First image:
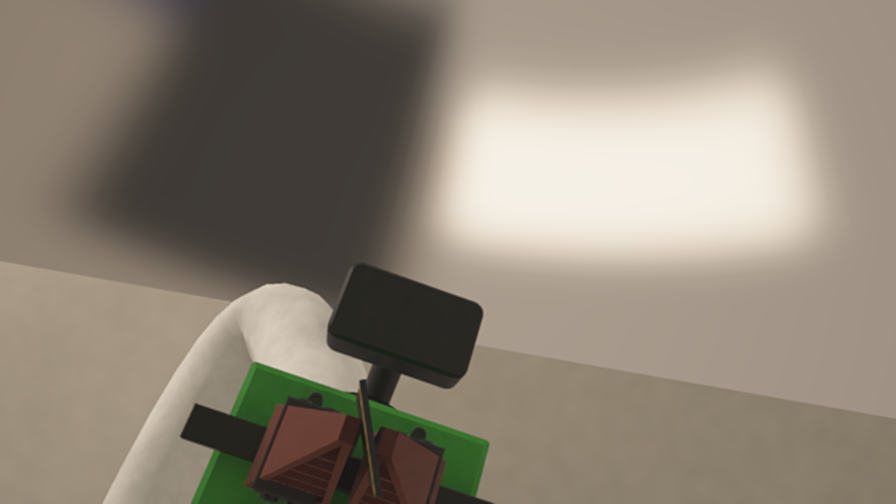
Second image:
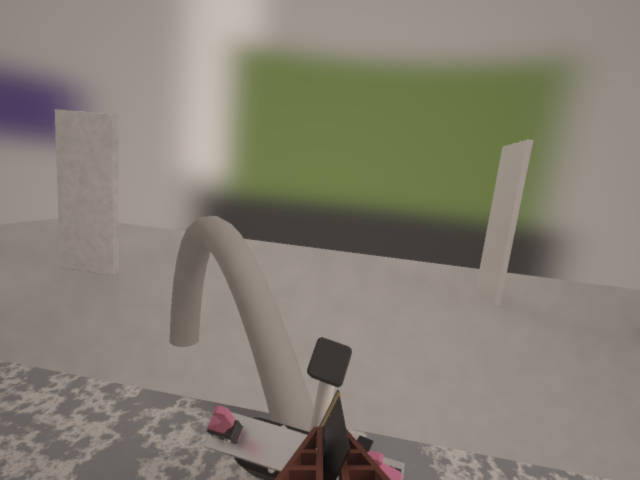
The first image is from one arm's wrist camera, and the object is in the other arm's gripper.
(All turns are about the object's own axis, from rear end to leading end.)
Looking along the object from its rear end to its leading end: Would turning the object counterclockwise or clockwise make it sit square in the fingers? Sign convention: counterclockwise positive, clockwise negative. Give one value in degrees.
28
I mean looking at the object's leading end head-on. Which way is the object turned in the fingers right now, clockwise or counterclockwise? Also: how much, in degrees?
28° counterclockwise
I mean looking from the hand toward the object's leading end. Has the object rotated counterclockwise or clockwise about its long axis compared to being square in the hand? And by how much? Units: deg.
28° clockwise
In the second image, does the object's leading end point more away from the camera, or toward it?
away
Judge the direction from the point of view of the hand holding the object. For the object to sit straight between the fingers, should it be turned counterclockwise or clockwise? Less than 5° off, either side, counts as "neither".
counterclockwise
